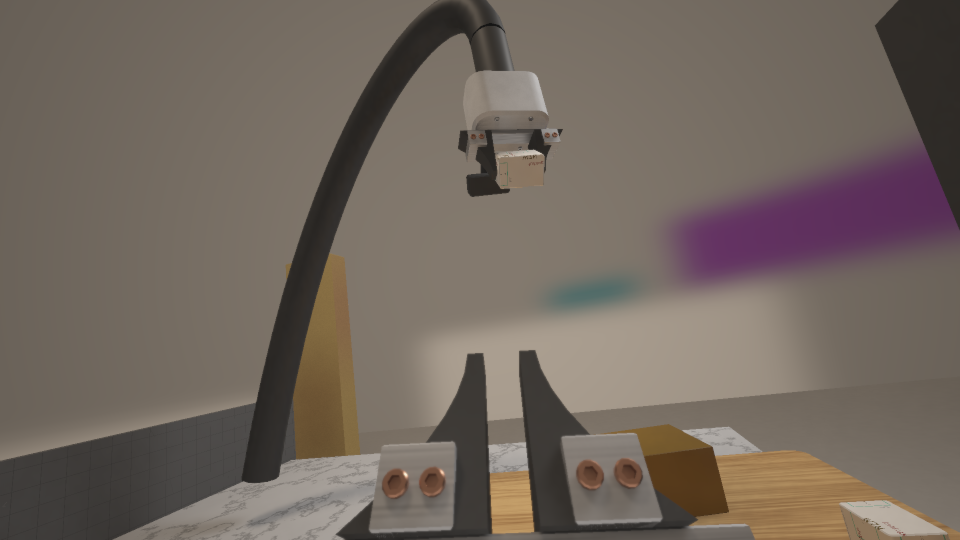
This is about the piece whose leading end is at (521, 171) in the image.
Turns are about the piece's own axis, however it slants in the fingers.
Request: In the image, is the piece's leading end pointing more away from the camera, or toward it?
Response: Toward
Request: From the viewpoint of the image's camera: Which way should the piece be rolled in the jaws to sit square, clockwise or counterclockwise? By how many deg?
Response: 3° clockwise
